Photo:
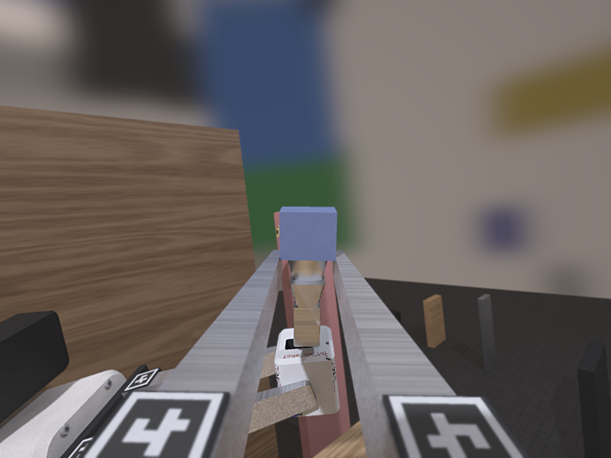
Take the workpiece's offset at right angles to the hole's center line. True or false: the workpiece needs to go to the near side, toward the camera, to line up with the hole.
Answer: False
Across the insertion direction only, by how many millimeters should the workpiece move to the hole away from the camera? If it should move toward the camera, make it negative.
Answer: +6.0 mm
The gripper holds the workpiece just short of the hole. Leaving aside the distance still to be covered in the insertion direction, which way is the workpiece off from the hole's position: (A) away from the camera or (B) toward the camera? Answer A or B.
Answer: B
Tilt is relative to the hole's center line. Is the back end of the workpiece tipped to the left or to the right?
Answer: right
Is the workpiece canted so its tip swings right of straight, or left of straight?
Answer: Left
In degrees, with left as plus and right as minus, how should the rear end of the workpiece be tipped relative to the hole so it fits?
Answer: +7°
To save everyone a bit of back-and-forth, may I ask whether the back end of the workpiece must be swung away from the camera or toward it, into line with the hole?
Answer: Away
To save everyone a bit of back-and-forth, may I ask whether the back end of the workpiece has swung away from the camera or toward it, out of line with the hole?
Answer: Toward
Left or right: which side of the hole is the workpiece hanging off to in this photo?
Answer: right
